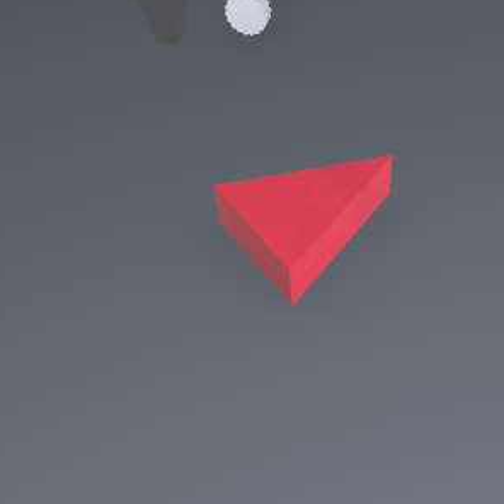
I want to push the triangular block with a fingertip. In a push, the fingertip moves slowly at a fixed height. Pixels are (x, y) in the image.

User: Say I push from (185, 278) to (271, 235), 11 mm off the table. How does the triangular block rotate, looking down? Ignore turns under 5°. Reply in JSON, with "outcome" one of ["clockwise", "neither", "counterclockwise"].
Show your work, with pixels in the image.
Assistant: In the image, it goes mostly right.
The center of mass is at (300, 220).
The push's line passes through the center of mass.
Pushing right, through the center of mass, slides it with almost no turn.
Answer: {"outcome": "neither"}
